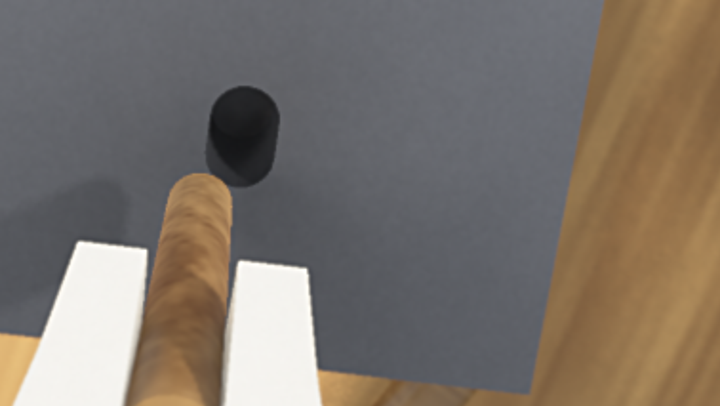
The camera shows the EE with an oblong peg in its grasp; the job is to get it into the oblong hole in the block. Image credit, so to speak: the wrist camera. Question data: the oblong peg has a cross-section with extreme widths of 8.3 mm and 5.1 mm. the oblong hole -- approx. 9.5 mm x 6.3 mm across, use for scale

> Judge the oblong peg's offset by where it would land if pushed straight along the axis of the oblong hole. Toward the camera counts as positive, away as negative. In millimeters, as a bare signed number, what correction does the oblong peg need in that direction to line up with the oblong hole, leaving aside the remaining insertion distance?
3.8
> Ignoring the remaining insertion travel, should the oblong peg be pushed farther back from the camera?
No.
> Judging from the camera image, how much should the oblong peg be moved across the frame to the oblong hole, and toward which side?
3.2 mm toward the right
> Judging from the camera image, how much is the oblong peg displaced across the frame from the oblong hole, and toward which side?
3.2 mm toward the left
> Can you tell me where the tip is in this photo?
[197, 222]
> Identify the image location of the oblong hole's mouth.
[242, 137]
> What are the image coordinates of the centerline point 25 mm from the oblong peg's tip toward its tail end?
[176, 378]
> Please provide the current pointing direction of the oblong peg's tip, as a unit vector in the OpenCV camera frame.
[-0.03, -0.17, 0.98]
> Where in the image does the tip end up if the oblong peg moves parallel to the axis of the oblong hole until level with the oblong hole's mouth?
[203, 175]
